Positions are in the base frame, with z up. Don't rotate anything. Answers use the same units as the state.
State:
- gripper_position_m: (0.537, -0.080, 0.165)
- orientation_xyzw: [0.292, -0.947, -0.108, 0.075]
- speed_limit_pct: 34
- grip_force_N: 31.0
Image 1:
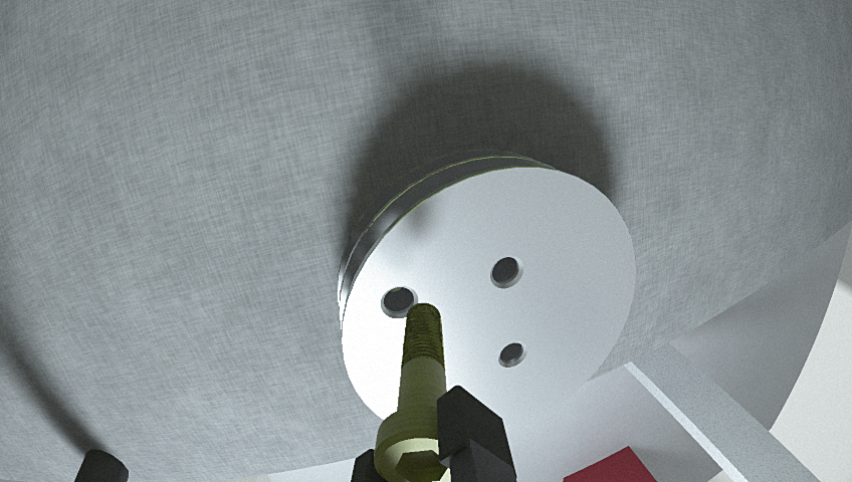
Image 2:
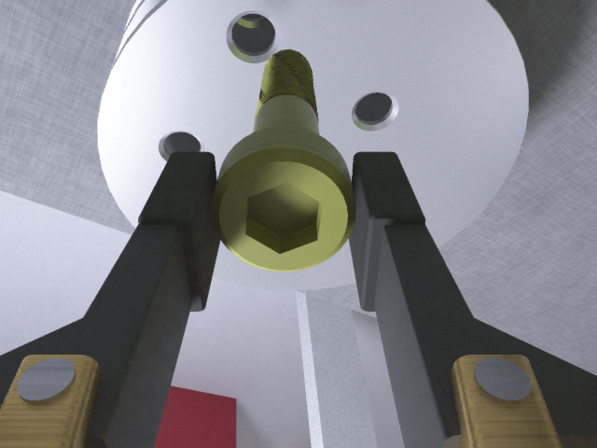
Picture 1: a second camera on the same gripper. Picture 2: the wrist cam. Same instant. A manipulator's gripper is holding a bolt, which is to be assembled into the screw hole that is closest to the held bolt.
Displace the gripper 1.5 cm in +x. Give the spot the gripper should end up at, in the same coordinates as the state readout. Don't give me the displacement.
(0.552, -0.080, 0.165)
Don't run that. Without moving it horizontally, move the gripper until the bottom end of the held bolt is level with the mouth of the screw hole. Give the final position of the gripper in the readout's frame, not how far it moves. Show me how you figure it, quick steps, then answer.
Now at (0.537, -0.080, 0.165)
Move by (0.000, 0.000, -0.031)
x: 0.537 + 0.000 = 0.537
y: -0.080 + 0.000 = -0.080
z: 0.165 - 0.031 = 0.134
=> (0.537, -0.080, 0.134)
